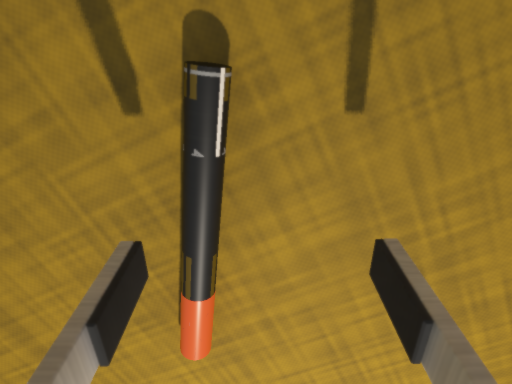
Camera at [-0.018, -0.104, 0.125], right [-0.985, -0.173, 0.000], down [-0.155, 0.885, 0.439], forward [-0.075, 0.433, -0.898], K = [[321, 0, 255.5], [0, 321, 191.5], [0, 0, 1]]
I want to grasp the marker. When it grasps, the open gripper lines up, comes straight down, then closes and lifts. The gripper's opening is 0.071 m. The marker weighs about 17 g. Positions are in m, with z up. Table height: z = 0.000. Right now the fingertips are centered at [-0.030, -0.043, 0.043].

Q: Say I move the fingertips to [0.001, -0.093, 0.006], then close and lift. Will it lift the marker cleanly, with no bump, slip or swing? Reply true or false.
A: true

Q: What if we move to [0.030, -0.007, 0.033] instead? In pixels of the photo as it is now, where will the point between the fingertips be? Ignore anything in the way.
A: [84, 293]
